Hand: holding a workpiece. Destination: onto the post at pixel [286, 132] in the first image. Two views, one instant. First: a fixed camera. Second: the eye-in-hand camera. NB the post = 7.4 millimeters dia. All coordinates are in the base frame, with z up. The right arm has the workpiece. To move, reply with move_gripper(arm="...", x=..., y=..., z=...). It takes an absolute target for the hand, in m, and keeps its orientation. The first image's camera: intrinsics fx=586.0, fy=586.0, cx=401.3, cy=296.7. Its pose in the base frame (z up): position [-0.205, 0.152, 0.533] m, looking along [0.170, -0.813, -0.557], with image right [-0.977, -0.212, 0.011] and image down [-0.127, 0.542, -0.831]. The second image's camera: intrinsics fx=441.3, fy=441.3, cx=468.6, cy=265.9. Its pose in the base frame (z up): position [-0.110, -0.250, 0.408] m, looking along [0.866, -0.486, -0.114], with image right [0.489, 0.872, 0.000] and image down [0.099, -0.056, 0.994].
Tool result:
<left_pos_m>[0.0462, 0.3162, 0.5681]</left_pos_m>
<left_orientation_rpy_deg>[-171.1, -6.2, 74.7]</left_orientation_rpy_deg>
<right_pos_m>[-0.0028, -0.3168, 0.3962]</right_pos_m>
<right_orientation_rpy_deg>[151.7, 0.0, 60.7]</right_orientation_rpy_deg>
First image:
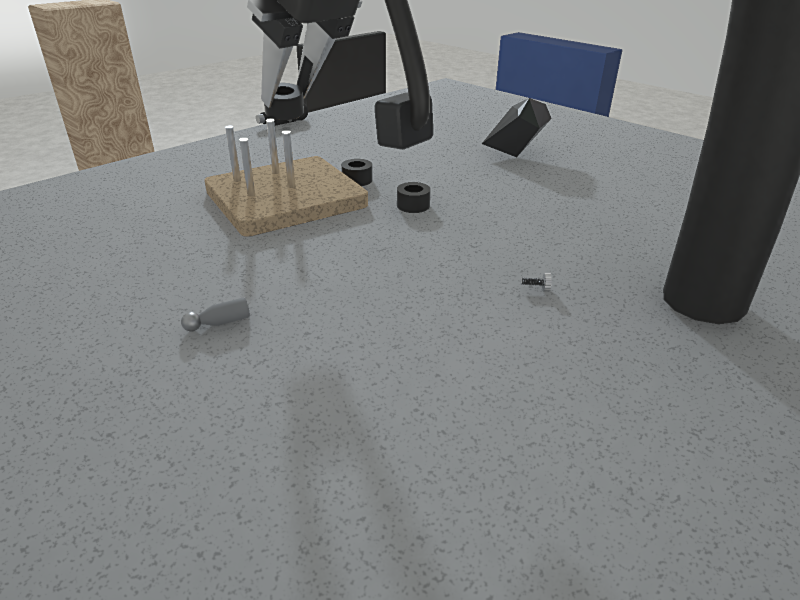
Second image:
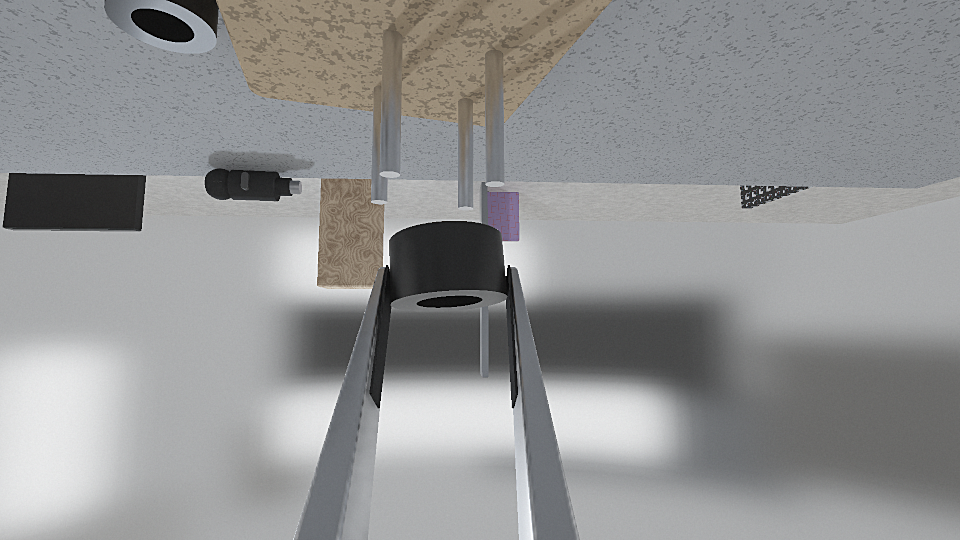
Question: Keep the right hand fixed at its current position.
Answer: move_gripper(arm="right", x=-0.0028, y=-0.3168, z=0.3962)

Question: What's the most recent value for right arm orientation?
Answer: [151.7, 0.0, 60.7]
